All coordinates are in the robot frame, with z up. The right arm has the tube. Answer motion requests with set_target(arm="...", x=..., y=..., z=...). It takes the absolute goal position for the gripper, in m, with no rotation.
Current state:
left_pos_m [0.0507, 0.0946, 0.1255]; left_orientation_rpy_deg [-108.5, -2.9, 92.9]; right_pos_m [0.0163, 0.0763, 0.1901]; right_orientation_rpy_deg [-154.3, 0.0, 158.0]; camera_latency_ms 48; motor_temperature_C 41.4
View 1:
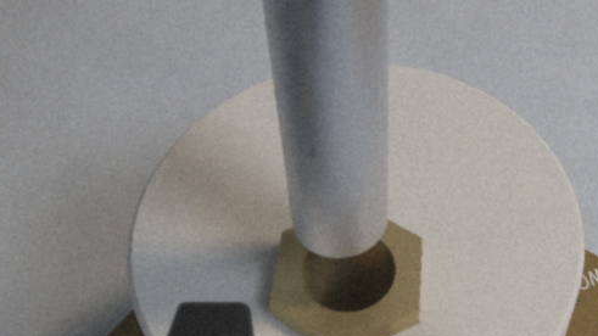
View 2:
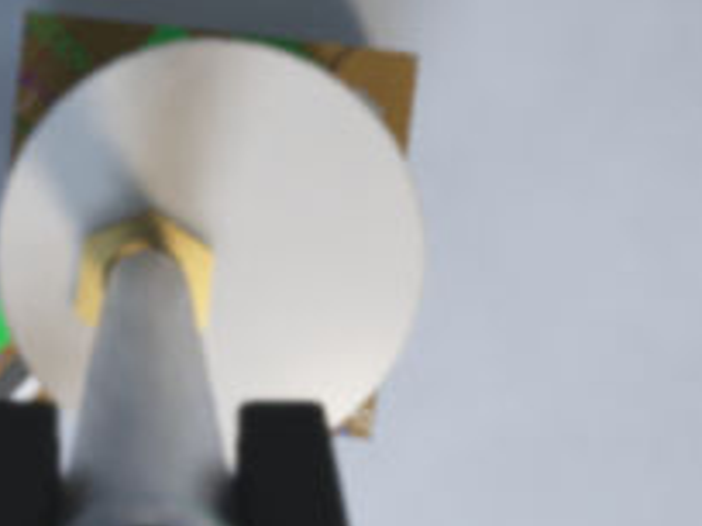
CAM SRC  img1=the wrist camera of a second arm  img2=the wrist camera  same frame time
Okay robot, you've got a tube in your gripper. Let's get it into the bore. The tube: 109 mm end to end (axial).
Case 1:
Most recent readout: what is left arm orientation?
[-108.5, -2.9, 92.9]
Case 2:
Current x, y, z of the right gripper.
[0.0163, 0.0763, 0.1901]
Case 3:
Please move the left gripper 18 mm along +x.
set_target(arm="left", x=0.0687, y=0.0946, z=0.1255)
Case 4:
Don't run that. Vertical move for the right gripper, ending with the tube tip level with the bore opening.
set_target(arm="right", x=0.0163, y=0.0763, z=0.1769)
